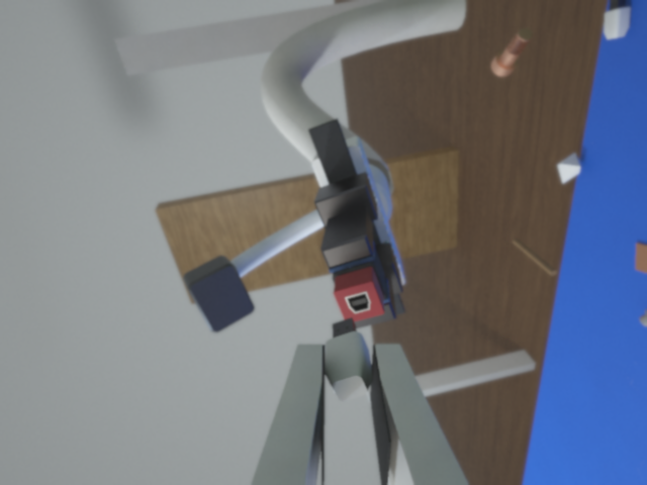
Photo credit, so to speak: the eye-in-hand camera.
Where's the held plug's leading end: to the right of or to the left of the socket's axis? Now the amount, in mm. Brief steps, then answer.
Tip at (345, 327), socket at (359, 303)
Gap along the axis ≈ 20.1 mm
Pushed straight in, it lands at (347, 299)
Its miss has a component of 11.6 px to the left
Scale that way ≈ 2.35 px/mm
Offset = 11.6 / 2.35 = 4.9 mm
So: Left, 4.9 mm

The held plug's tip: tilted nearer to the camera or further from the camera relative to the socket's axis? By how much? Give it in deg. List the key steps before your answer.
If it were straight, the held plug would be seen about 36° from end-on
It's seen about 35° from end-on
Its rear end leans 36 - 35 = 1° nearer to the camera, so its tip points further from the camera
So: Further, 1°

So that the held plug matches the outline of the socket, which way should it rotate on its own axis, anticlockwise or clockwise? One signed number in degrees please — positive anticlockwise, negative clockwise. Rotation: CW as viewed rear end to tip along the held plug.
-1

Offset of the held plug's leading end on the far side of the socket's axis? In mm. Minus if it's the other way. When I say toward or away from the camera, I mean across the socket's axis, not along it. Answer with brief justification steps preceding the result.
Tip at (345, 327), socket at (359, 303)
Gap along the axis ≈ 20.1 mm
Pushed straight in, it lands at (347, 299)
Its miss has a component of 3.0 px nearer to the camera
Scale that way ≈ 2.01 px/mm
Offset = 3.0 / 2.01 = 1.5 mm
So: -1.5

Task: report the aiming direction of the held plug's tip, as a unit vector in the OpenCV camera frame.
[0.00, -0.39, 0.92]

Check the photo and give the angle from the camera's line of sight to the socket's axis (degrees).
32°

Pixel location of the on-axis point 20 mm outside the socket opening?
(358, 331)

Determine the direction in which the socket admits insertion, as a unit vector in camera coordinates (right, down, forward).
[0.08, -0.40, 0.91]

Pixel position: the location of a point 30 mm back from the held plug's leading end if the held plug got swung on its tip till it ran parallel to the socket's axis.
(341, 385)
